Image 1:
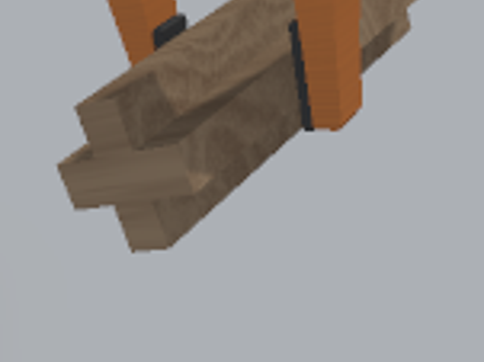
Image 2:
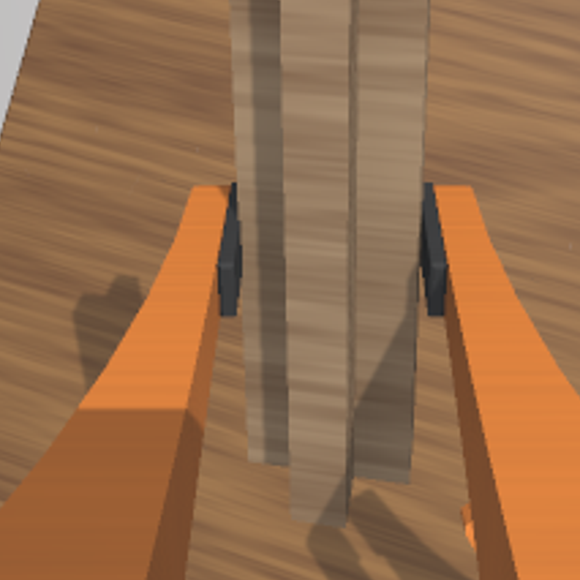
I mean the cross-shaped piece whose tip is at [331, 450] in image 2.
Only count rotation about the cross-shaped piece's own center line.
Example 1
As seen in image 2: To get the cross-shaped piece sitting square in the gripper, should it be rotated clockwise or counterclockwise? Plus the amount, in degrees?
9.2° counterclockwise
